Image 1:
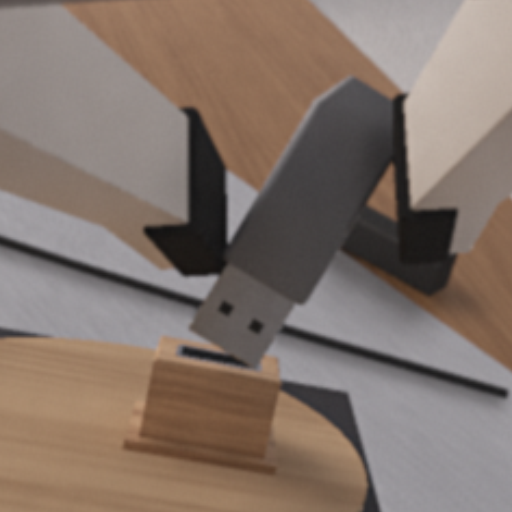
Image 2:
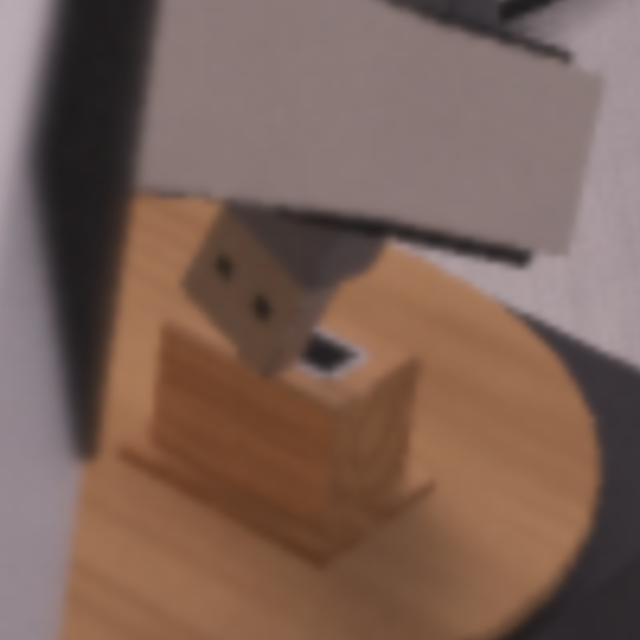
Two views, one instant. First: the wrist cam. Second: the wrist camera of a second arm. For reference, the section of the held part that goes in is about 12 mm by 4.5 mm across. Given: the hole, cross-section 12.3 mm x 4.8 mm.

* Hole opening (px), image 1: (219, 357)
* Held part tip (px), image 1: (222, 346)
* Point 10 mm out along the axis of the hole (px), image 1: (231, 299)
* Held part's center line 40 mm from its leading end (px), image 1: (359, 120)
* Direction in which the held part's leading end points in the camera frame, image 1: [-0.52, 0.85, 0.06]
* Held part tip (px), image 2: (236, 327)
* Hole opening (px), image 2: (291, 338)
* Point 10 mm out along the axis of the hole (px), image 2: (302, 241)
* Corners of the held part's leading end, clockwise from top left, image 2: (176, 287), (212, 275), (296, 368), (260, 381)
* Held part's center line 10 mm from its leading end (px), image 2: (280, 245)
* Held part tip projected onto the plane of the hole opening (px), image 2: (231, 372)
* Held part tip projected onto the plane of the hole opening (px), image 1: (216, 375)
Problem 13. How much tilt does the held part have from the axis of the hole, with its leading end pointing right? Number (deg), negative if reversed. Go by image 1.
-18.8
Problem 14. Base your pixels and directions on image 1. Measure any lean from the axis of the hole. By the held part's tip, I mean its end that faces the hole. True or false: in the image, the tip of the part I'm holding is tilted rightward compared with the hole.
False
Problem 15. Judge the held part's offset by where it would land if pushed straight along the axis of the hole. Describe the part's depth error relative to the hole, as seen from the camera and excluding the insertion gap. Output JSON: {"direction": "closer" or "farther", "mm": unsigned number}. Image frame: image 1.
{"direction": "closer", "mm": 8.2}
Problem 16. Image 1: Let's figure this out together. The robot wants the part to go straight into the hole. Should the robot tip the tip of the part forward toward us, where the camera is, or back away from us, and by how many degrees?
Back away from us, 5.1 degrees.
